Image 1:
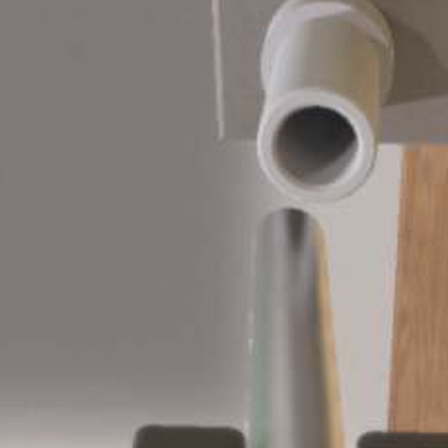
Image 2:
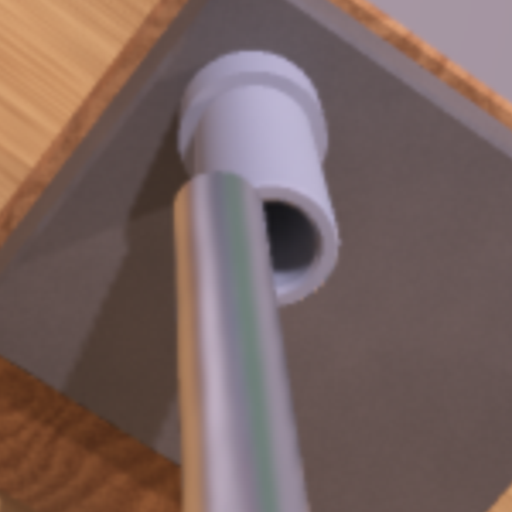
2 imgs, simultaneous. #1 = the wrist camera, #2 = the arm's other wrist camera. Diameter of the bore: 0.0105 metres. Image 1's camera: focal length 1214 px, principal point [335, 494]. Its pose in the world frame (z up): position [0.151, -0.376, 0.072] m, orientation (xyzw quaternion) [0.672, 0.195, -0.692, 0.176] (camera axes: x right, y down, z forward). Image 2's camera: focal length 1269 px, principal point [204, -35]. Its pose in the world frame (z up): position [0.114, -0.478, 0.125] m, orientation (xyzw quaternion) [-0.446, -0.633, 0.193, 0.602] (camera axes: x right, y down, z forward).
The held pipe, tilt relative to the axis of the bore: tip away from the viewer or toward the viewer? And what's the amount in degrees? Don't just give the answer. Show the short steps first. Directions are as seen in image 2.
If it were straight, the held pipe would be seen about 26° from end-on
It's seen about 33° from end-on
Its back end leans 33 - 26 = 7° away from the viewer, so its tip points toward the viewer
=> toward, 7 degrees
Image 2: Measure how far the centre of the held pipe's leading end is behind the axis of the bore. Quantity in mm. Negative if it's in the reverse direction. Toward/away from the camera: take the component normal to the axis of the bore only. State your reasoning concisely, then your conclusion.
Image 2: tip at [218, 210], bore at [268, 247]
Image 1: tip at [289, 242], bore at [317, 148]
Let g be the gap along the axis, d the offset away from image 2's camera, and s the offset to the right in image 2
s ≈ -4.8 mm
In image 2 it looks -4.3 mm out along the axis: 0.47 g + 0.88 d + 0.03 s = -4.3
In image 1 it looks 11.7 mm out along the axis: 0.38 g - 0.7 d - 0.61 s = 11.7
Solving: g = 7.3 mm, d = -8.6 mm
=> -8.6
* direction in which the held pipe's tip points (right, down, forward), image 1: [-0.04, -0.55, 0.84]
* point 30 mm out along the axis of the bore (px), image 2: [293, 417]
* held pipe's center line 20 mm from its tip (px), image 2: [229, 338]
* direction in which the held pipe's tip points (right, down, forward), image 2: [-0.04, -0.37, 0.93]
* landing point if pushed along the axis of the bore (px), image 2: [216, 178]
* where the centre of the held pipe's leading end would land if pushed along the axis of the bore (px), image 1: [292, 216]
